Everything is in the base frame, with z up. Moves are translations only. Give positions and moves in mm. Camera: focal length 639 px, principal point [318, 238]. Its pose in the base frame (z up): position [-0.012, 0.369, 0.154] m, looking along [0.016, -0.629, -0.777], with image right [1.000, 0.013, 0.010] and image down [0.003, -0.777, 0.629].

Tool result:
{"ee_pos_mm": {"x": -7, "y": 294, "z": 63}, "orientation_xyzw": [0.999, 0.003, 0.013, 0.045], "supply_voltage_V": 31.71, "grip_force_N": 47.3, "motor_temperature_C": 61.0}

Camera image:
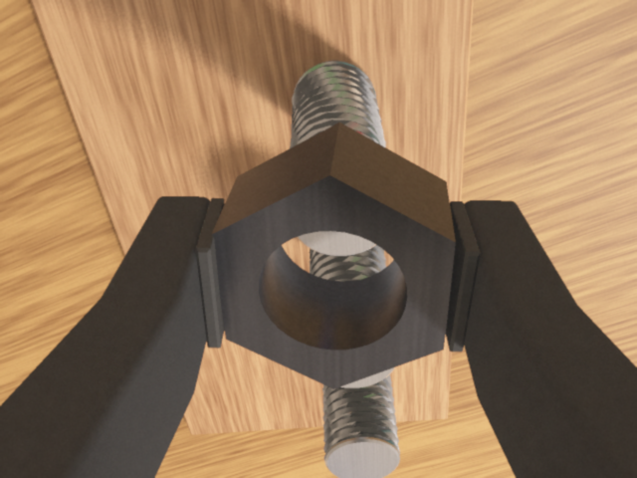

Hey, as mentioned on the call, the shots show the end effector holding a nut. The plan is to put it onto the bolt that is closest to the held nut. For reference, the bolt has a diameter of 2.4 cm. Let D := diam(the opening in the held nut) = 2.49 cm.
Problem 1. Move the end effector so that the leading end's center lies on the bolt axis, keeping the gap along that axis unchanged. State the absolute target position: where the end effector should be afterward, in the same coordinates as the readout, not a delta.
{"x": -6, "y": 288, "z": 63}
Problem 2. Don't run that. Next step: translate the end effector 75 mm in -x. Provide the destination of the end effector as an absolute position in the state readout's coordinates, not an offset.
{"x": -82, "y": 294, "z": 63}
